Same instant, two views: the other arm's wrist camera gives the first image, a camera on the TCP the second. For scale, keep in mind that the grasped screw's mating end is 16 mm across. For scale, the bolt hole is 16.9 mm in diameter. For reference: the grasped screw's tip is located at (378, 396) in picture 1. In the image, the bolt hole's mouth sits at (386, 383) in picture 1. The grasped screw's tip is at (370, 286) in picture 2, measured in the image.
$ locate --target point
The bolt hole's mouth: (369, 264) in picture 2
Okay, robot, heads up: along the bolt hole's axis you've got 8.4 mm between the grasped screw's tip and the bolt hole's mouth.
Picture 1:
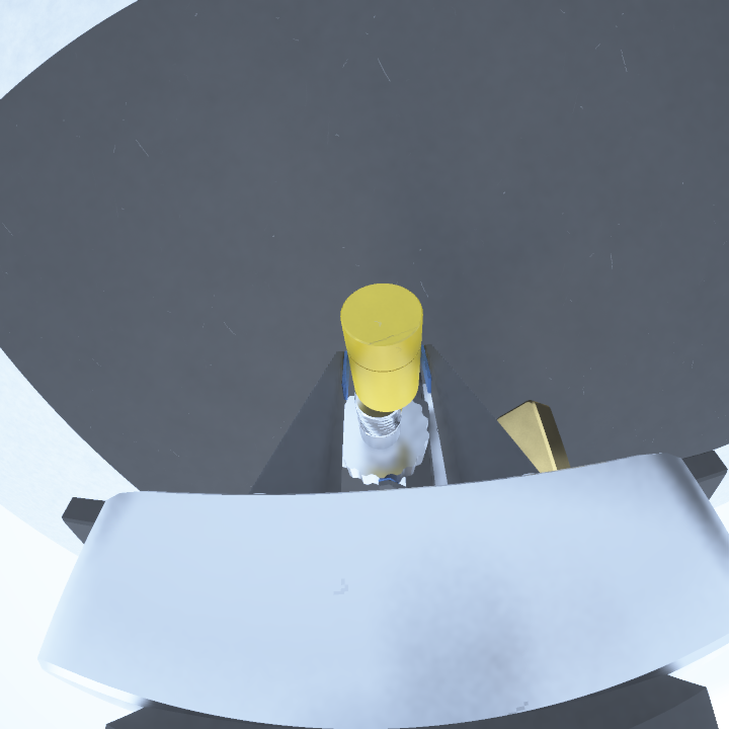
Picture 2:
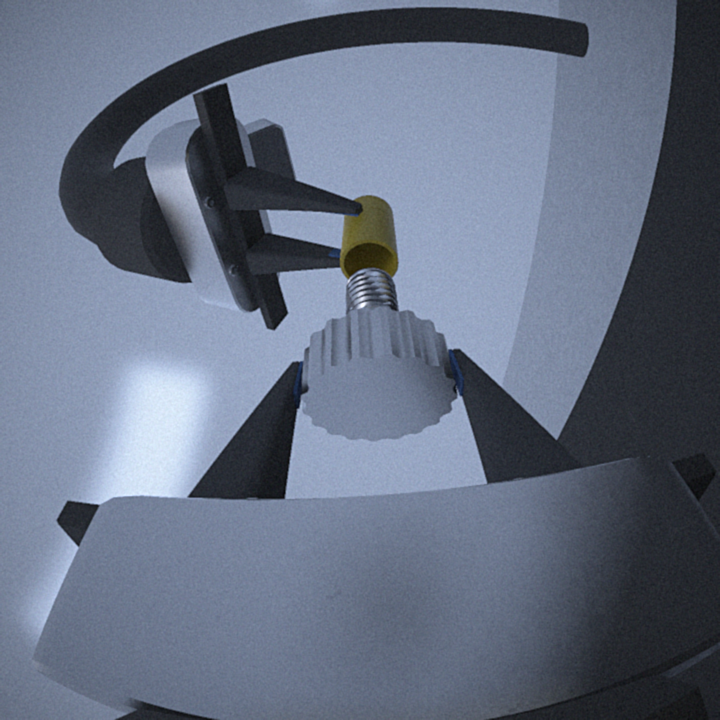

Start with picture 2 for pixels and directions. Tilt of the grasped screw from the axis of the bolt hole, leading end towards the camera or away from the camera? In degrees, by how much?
towards, 1 deg
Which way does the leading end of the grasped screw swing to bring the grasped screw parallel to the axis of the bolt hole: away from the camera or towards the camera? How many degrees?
away, 1 deg
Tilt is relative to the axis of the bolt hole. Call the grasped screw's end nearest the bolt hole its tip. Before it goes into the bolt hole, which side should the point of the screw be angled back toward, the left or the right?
It should be angled back toward the right.
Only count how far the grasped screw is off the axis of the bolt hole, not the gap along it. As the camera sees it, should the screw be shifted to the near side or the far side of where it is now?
the near side
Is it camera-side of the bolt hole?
No.
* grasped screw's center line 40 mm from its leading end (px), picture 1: (380, 438)
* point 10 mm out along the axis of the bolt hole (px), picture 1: (387, 398)
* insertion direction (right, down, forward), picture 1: [-0.08, -0.54, -0.84]
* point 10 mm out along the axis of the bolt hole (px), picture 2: (369, 282)
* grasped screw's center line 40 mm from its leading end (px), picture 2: (378, 390)
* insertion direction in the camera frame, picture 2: [0.01, -0.76, 0.65]
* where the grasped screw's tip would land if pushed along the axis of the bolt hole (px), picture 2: (370, 271)
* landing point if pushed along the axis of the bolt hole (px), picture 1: (376, 383)
